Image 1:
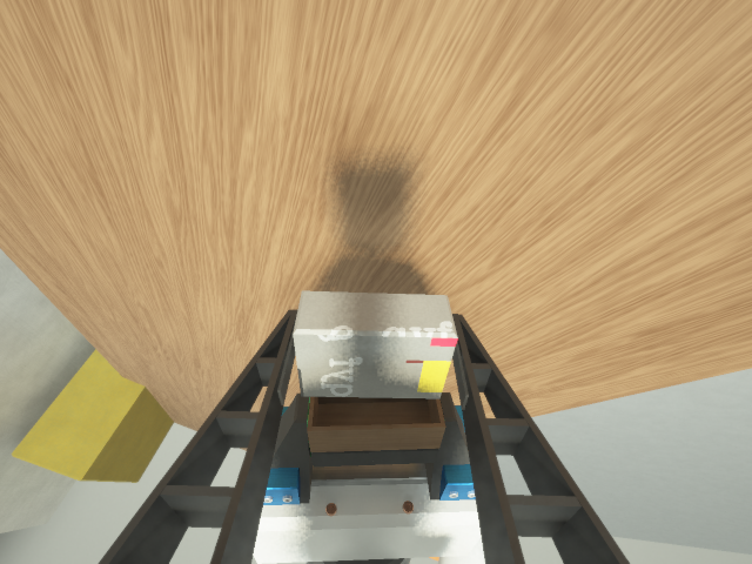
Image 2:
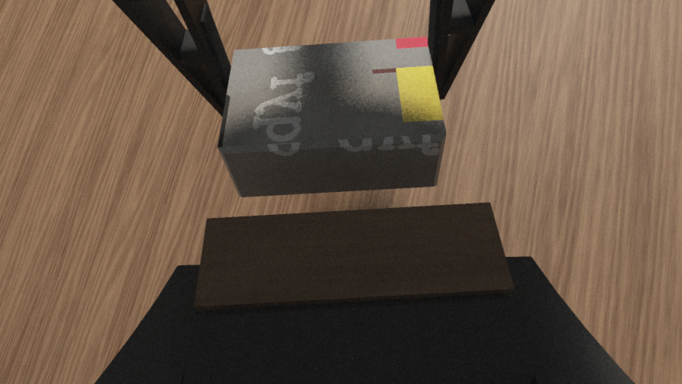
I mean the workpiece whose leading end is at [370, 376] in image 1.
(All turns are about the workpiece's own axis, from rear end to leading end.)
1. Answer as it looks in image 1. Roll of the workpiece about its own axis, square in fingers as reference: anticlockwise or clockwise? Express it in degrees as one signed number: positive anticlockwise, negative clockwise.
2
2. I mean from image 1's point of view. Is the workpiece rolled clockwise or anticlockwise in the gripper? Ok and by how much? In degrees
Anticlockwise, 2°
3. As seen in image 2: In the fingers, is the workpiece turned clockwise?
Yes
